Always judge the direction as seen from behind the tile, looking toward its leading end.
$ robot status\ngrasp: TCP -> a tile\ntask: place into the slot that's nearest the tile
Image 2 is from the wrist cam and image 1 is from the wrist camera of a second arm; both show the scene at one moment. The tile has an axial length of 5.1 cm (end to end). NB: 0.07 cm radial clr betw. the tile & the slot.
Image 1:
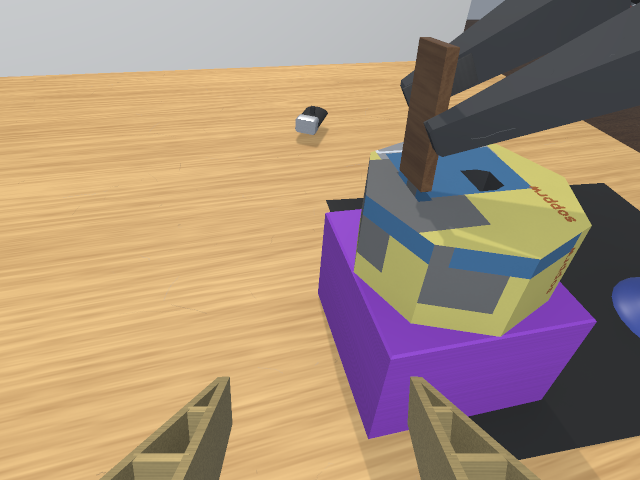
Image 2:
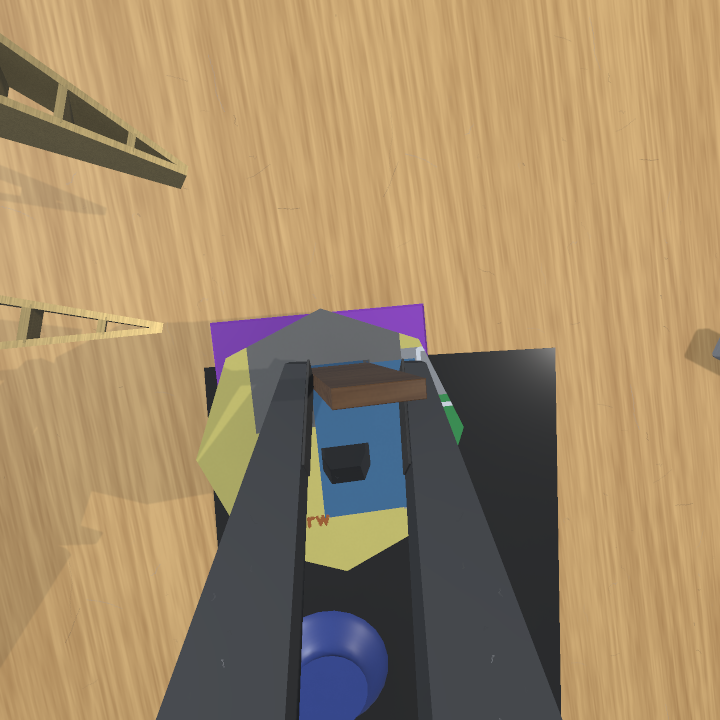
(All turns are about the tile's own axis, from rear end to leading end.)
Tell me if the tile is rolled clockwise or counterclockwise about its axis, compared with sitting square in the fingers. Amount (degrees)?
Counterclockwise, 4°
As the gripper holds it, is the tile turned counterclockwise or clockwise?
Counterclockwise
